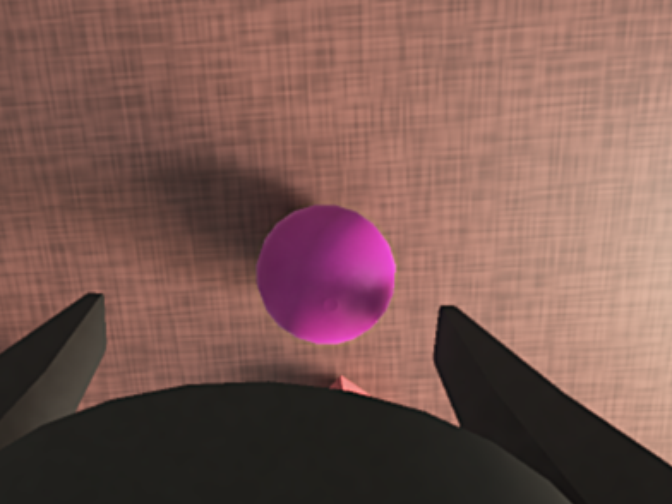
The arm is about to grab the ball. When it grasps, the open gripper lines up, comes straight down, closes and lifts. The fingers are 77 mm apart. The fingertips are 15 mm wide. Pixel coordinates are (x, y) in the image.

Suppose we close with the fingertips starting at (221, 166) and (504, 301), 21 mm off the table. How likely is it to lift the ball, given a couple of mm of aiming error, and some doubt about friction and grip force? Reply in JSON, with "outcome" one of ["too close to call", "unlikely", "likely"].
{"outcome": "too close to call"}
